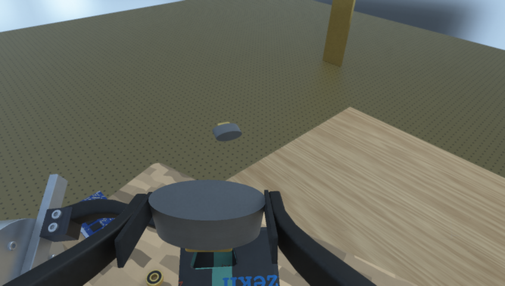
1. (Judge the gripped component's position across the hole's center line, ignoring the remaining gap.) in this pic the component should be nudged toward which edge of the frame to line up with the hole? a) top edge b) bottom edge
b
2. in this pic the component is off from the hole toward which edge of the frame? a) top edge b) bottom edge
a
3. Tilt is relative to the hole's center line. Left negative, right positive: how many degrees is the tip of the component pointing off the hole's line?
-3°
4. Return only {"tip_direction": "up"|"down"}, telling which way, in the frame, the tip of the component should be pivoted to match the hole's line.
{"tip_direction": "up"}
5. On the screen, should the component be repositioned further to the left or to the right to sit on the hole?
It should be repositioned further to the right.
